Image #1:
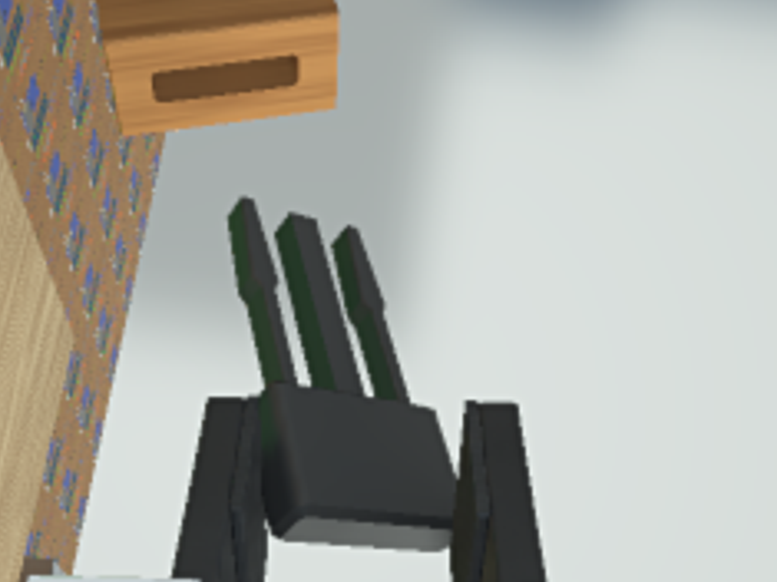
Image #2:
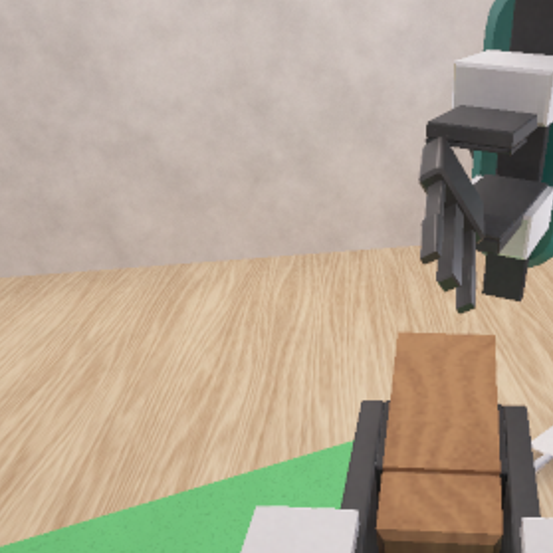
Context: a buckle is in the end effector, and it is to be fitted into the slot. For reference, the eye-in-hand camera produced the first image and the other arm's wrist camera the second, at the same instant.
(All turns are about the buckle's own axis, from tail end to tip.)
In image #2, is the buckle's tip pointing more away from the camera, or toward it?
Toward

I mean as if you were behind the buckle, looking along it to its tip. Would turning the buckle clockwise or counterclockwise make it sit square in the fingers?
Counterclockwise
